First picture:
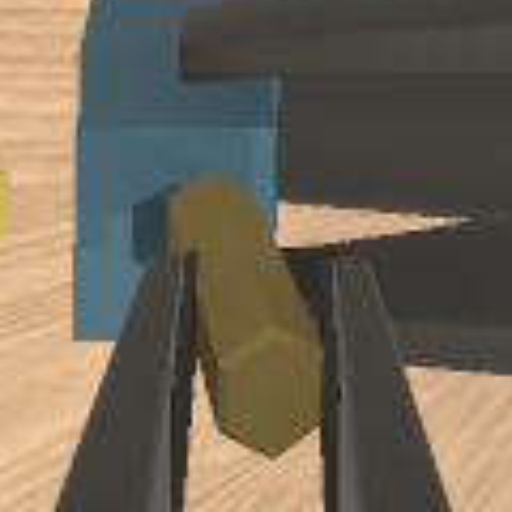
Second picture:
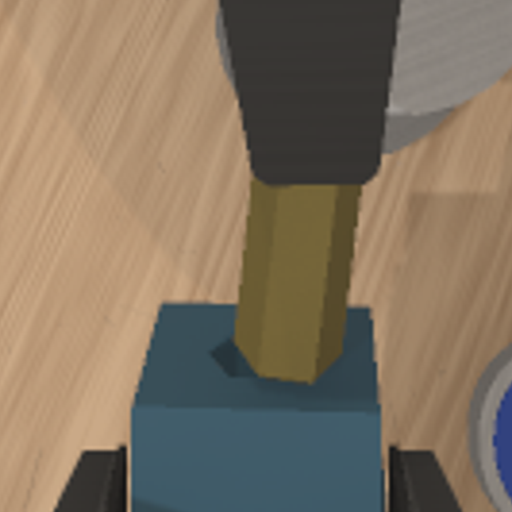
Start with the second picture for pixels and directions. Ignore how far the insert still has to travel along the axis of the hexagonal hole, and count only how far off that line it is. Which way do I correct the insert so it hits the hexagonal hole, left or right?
left
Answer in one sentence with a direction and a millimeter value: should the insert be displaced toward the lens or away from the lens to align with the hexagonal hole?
It should be displaced 4.7 mm away from the lens.
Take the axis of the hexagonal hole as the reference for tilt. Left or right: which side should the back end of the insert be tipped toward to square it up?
Left
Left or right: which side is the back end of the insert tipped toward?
Right
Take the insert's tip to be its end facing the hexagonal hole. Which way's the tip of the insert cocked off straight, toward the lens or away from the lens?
Away
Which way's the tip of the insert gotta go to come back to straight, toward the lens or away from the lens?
Toward
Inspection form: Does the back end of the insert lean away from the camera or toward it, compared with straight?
The back end leans 9° toward the camera.
